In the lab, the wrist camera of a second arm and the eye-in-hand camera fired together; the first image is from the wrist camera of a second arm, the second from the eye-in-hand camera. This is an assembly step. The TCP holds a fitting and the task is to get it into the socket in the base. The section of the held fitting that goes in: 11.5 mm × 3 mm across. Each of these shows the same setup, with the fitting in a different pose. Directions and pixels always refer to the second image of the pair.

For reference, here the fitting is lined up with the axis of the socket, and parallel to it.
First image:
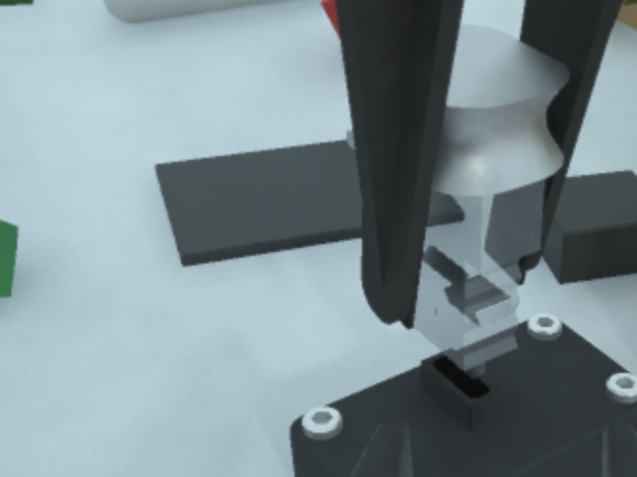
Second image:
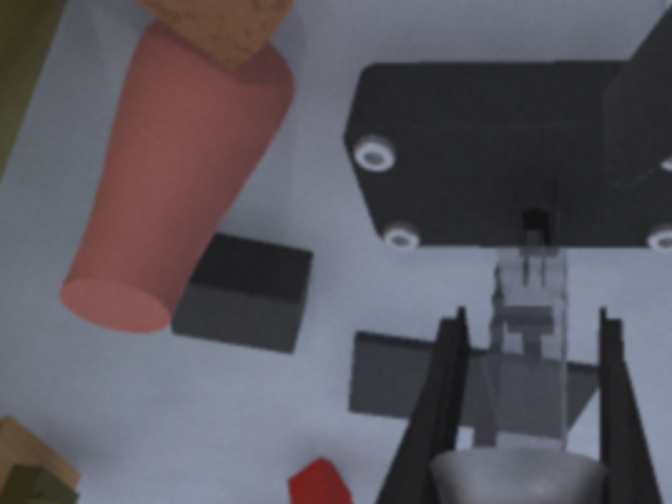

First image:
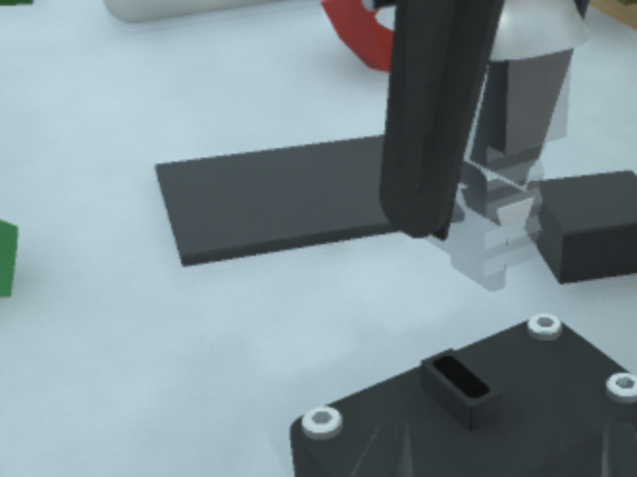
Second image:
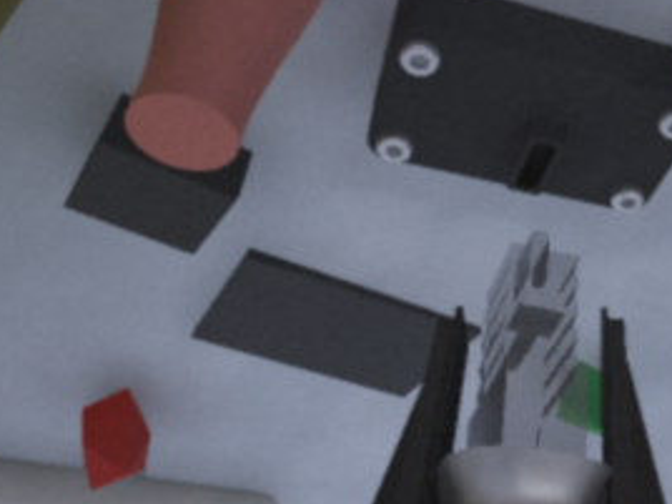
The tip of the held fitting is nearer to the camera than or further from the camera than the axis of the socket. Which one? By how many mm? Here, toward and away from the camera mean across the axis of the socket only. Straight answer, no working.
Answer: nearer, 2.7 mm
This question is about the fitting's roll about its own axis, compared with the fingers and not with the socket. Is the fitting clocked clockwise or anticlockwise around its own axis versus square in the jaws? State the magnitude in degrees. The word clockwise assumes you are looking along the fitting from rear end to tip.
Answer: clockwise, 20°
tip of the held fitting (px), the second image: (532, 249)
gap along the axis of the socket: 21.8 mm

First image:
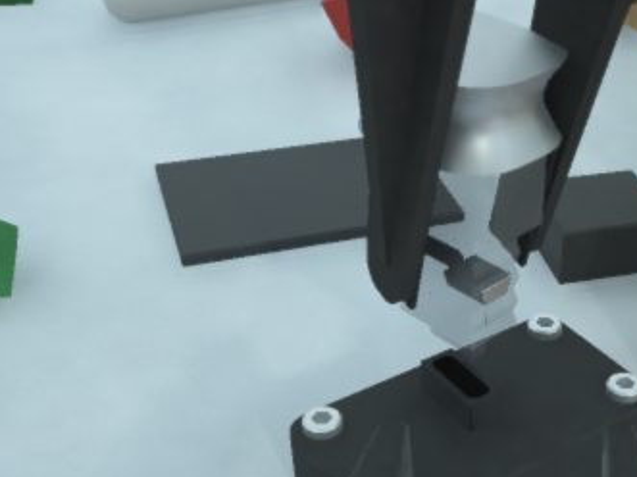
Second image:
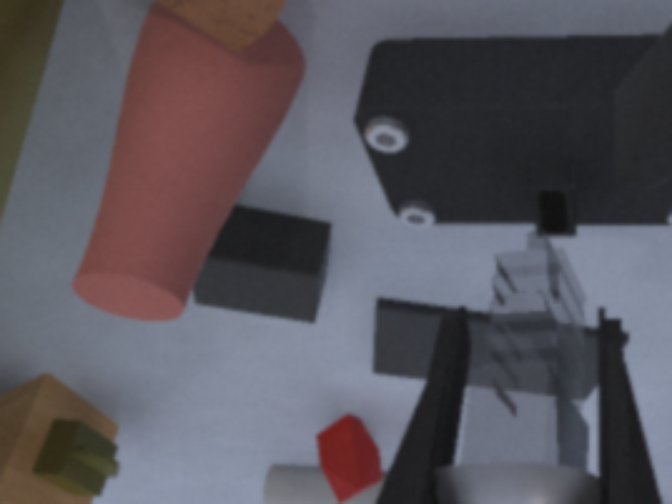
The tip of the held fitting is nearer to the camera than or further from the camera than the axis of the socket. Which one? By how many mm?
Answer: further, 3.2 mm
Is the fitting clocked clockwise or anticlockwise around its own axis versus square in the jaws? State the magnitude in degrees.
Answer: anticlockwise, 12°
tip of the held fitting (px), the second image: (544, 247)
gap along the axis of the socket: 5.1 mm

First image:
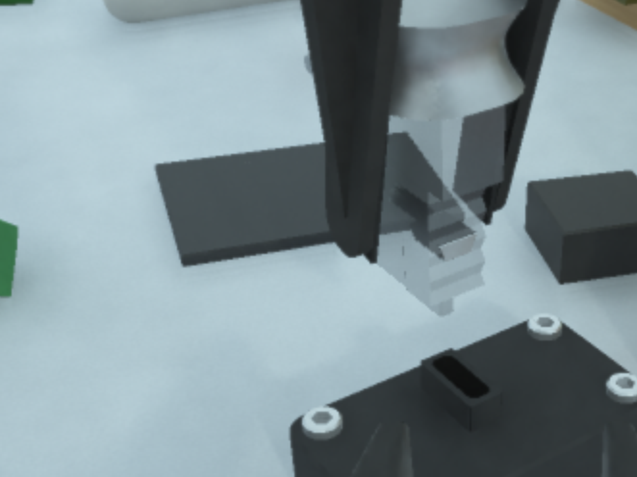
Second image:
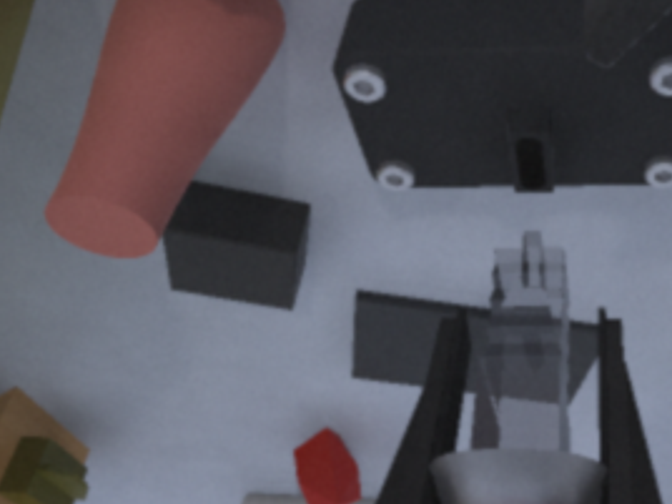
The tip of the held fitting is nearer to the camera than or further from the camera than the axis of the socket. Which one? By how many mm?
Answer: further, 8.6 mm
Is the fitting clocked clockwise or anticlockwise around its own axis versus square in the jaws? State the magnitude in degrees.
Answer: anticlockwise, 2°
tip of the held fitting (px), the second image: (535, 249)
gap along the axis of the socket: 11.6 mm

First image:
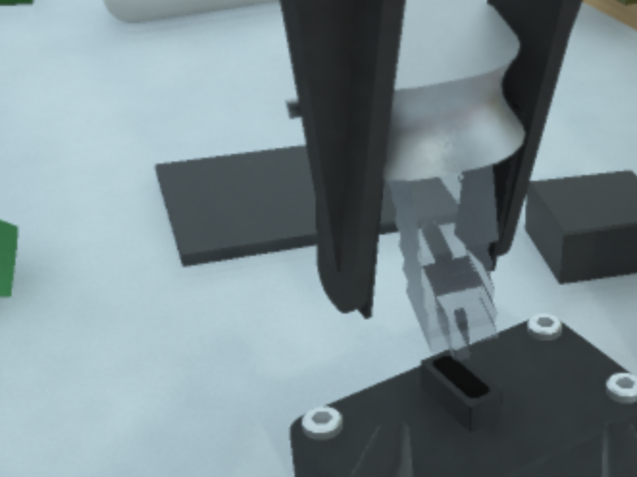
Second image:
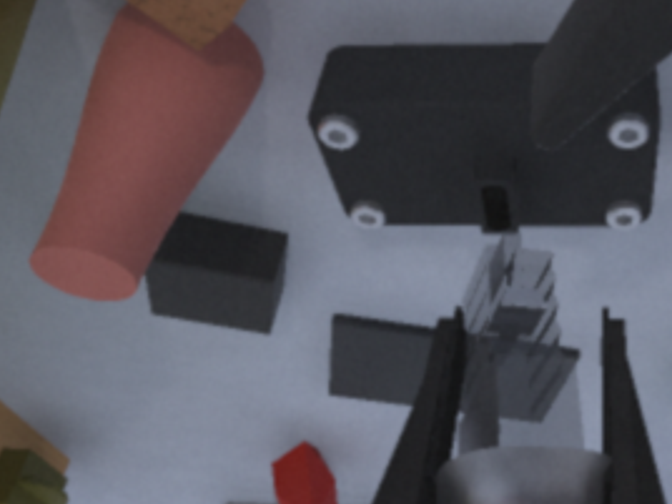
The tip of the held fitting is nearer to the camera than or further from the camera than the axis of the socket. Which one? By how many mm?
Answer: nearer, 1.5 mm
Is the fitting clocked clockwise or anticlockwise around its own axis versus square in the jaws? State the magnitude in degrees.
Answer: clockwise, 20°
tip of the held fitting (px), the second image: (504, 249)
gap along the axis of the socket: 9.8 mm
